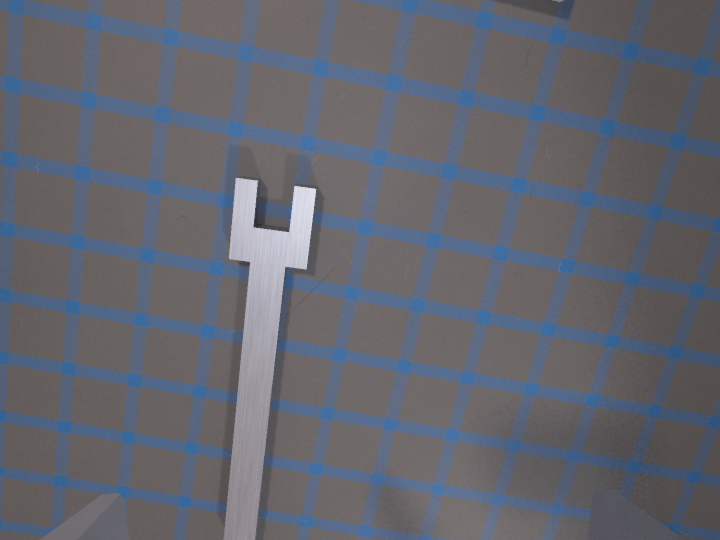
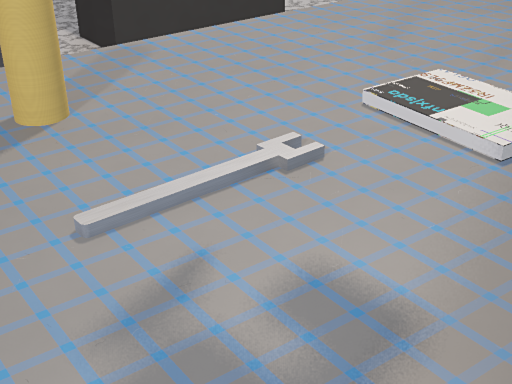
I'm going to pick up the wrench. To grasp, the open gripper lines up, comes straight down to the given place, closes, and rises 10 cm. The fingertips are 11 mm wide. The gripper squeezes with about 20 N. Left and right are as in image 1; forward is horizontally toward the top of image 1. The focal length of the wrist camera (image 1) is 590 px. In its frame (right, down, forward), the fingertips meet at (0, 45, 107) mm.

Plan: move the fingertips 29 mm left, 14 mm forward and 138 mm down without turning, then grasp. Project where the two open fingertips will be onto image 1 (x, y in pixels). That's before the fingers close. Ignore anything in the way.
(180, 260) and (389, 258)

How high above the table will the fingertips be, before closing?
22 mm

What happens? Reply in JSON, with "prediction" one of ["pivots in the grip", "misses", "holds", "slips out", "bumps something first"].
{"prediction": "misses"}
